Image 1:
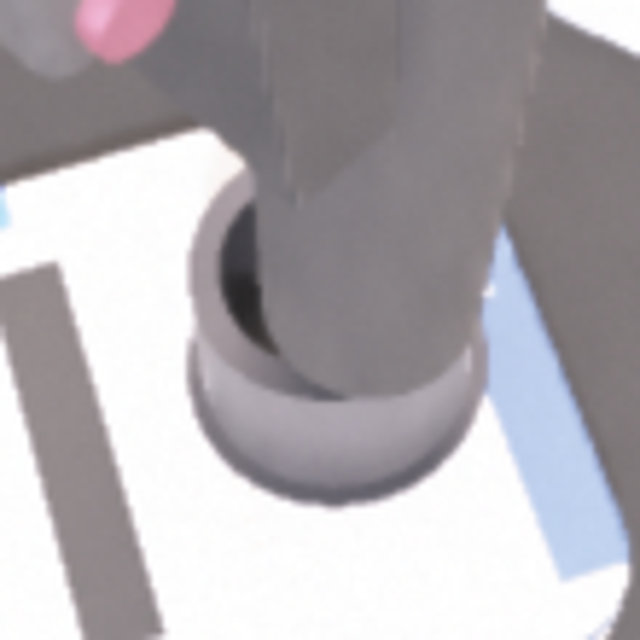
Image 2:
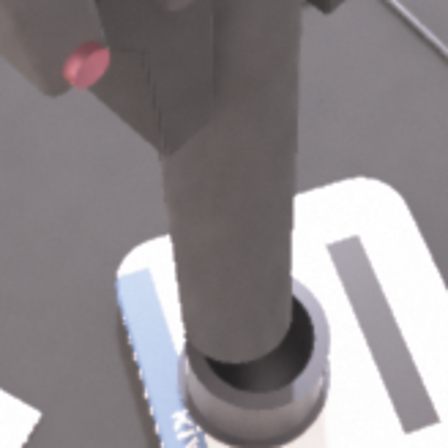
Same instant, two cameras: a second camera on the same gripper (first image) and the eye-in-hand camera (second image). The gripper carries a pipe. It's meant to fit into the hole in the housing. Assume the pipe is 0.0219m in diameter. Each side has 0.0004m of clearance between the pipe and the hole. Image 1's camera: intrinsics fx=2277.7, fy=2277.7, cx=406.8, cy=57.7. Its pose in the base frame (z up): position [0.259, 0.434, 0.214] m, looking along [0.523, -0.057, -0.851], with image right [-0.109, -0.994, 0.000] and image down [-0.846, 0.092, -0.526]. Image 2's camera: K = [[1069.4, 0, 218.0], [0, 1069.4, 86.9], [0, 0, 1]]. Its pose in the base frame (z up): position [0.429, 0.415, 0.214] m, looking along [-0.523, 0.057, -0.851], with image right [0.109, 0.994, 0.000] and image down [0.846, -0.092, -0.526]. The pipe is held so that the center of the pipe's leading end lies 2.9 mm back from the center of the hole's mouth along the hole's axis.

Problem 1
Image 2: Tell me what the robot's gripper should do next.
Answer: Swing the pipe's top 3° right and 8° closer to the camera, pivoting on its tip. Move the pipe 5 mm right and 4 mm closer to the camera. Then push it straight in.
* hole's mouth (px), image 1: (330, 265)
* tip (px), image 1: (372, 289)
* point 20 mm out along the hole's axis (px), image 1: (324, 168)
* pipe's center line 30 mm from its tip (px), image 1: (380, 181)
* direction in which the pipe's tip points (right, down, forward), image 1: [-0.04, 0.40, 0.91]
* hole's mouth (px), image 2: (257, 335)
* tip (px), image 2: (235, 310)
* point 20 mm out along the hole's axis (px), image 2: (260, 299)
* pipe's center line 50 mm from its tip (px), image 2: (228, 162)
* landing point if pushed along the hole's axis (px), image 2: (235, 315)
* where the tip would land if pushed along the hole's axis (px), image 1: (373, 302)
